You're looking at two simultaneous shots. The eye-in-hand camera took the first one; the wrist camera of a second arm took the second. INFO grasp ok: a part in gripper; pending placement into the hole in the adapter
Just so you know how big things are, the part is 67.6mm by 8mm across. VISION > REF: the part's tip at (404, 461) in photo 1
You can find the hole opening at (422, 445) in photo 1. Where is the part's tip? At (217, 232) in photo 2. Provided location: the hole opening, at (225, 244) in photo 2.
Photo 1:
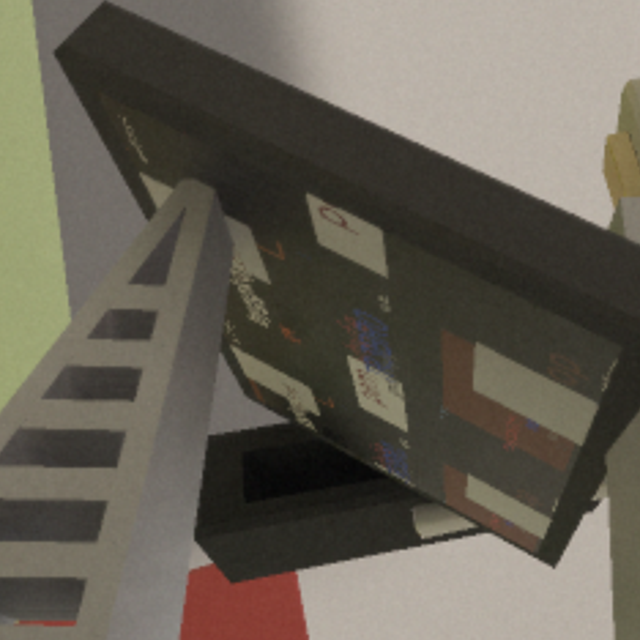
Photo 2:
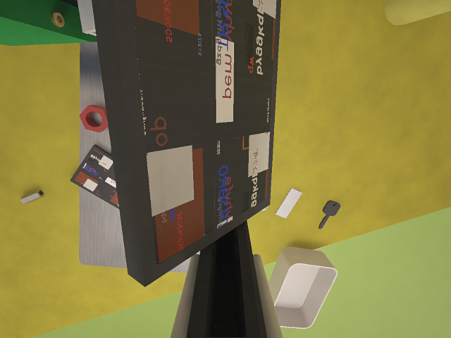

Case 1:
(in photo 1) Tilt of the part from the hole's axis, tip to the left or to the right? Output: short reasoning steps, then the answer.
Tip at (404, 461)
50 mm back along its center line: (390, 374)
If it were straight, that would be at (407, 372)
The difference has a component of 16.2 px to the left
At about 6.68 px/mm, that's 16.2 / 6.68 = 2.4 mm
Its rear end leans asin(2.4 / 50) = 3° that way, so its tip points to the right
=> right
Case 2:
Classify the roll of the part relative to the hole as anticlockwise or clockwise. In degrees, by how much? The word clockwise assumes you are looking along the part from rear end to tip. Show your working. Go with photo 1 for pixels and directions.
Across its tip, its midline runs from (262, 382) to (559, 546)
Matched to the hole, that would run from (230, 494) to (569, 429)
So it's rolled about 38° clockwise
=> clockwise, 38°
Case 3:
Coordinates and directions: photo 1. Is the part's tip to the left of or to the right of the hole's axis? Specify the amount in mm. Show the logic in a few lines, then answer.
Tip at (404, 461), hole at (422, 445)
Gap along the axis ≈ 2.5 mm
Pushed straight in, it lands at (404, 464)
Its miss has a component of 17.2 px to the left
Scale that way ≈ 5.1 px/mm
Offset = 17.2 / 5.1 = 3.4 mm
=> left, 3.4 mm
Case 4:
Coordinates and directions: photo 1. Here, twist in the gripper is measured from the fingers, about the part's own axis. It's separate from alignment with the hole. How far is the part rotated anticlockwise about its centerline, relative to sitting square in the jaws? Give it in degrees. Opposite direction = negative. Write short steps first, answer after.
Across its tip, its midline runs from (262, 382) to (559, 546)
Square in the fingers, that would run from (232, 459) to (574, 462)
So it's rolled about 27° clockwise
=> -27
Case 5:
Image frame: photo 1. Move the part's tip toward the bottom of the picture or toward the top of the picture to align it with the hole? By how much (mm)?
up, 3.7 mm
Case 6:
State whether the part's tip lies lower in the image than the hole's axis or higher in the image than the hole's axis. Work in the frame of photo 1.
lower
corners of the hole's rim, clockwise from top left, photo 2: (215, 203), (234, 203), (246, 337), (204, 337)
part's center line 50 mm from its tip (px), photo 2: (216, 90)
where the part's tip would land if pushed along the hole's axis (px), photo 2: (217, 238)
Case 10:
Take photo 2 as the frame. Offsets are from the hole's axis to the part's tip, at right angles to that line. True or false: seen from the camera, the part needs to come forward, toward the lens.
True
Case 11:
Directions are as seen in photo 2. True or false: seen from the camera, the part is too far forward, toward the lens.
False
